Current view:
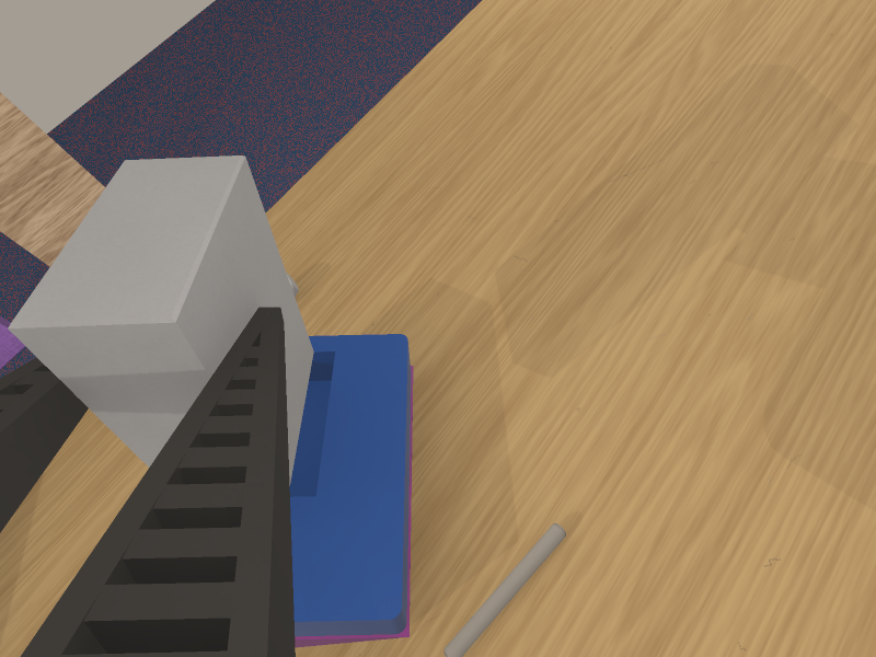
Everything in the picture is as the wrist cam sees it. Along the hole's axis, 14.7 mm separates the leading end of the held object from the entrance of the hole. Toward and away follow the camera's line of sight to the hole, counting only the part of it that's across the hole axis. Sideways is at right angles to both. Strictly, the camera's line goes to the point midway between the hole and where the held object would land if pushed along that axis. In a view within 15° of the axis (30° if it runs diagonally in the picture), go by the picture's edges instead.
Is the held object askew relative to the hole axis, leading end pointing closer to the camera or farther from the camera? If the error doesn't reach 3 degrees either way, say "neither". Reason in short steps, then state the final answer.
Leading end at (256, 420)
50 mm back along its center line: (175, 280)
If it were straight, that would be at (179, 286)
The difference has a component of 6.5 px farther from the camera
At about 3.58 px/mm, that's 6.5 / 3.58 = 1.8 mm
Its rear end leans asin(1.8 / 50) = 2° that way, so its leading end points closer to the camera
Answer: neither

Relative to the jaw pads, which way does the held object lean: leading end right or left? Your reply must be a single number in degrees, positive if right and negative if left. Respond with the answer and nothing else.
1

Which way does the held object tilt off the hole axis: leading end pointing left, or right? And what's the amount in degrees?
0 degrees

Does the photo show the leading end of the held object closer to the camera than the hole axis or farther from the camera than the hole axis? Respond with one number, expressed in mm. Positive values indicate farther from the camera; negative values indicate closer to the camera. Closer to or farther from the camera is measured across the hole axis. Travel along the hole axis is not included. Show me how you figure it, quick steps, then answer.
Leading end at (256, 420), hole at (278, 417)
Gap along the axis ≈ 14.7 mm
Pushed straight in, it lands at (271, 446)
Its miss has a component of 21.6 px closer to the camera
Scale that way ≈ 2.94 px/mm
Offset = 21.6 / 2.94 = 7.3 mm
Answer: -7.3

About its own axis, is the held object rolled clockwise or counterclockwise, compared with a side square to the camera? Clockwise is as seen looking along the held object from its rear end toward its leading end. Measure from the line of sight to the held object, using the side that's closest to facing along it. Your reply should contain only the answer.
Clockwise
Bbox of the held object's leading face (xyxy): [189, 354, 311, 501]
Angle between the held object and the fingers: 74 degrees
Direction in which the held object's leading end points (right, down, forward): [0.03, 0.65, 0.76]
